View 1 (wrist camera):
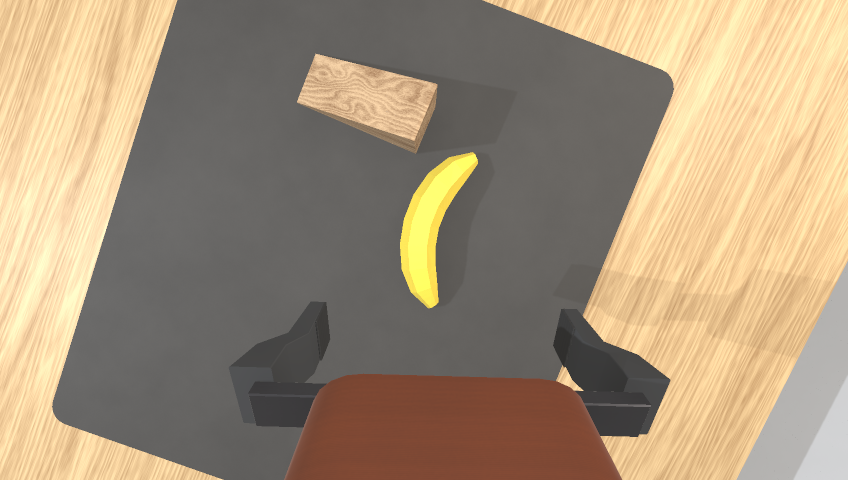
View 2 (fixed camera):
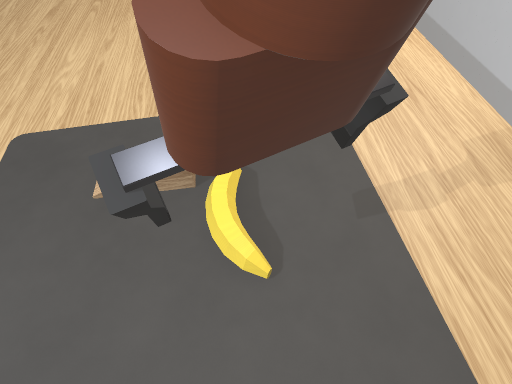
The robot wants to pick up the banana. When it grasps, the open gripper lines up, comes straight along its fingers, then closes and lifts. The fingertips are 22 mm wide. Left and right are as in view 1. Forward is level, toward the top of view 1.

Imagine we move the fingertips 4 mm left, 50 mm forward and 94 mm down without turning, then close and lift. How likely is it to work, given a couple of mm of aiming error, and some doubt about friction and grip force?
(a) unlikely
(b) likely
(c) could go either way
b

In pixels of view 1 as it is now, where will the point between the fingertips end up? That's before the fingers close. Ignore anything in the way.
[430, 218]

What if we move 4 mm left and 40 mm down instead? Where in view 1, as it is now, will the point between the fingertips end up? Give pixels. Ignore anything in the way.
[432, 303]

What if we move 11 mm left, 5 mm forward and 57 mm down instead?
[421, 289]
